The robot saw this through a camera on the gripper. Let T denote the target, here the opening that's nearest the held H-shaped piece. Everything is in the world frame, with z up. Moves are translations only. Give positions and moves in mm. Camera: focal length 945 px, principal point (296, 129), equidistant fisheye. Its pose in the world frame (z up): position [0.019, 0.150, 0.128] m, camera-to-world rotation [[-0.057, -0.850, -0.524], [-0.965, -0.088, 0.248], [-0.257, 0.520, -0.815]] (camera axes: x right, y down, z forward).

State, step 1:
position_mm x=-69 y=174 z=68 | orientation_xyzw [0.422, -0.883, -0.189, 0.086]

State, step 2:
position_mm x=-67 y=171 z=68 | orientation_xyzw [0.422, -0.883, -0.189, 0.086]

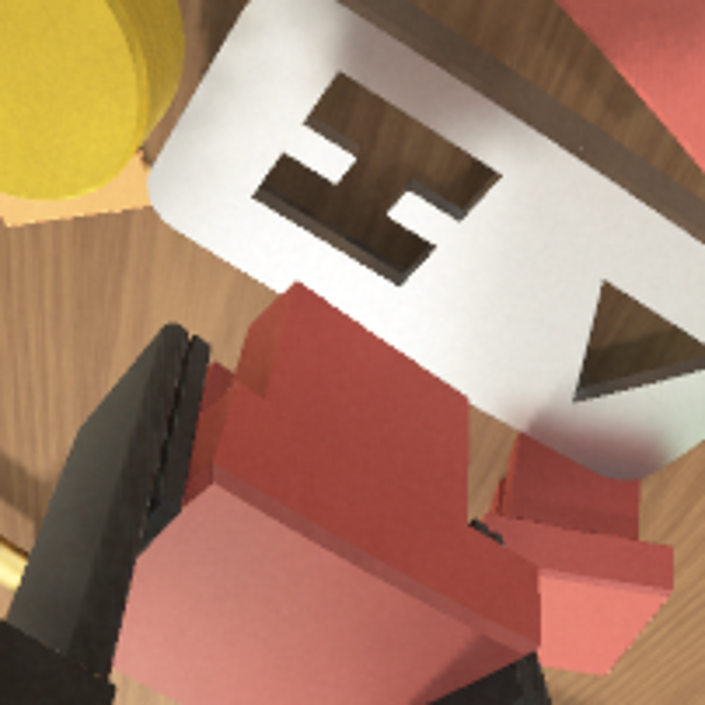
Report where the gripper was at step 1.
x=-69 y=174 z=68
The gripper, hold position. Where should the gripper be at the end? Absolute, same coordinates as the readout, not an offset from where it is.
x=-67 y=171 z=68
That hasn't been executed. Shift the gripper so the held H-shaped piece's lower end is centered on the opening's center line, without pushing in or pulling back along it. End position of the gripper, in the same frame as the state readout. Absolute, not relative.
x=-61 y=172 z=68
